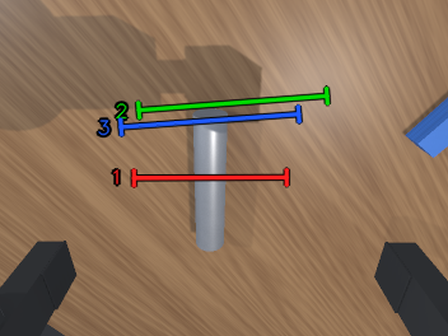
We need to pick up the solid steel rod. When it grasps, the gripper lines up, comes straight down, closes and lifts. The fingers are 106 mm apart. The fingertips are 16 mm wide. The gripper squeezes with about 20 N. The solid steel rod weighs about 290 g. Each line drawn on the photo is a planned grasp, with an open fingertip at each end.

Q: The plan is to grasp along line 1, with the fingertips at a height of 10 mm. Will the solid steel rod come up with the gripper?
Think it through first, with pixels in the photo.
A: Open fingertips: [134, 178] and [286, 177]
Way in: clear.
The fingers overlap it by 12 mm from their tips.
Width at the pads: 21 mm
Once gripped, the pads press on it head-on.
Weight: about 290 g
Center of mass: [210, 184], 5 mm horizontally from the middle of where it's gripped
The pads can hold that.
Answer: Yes
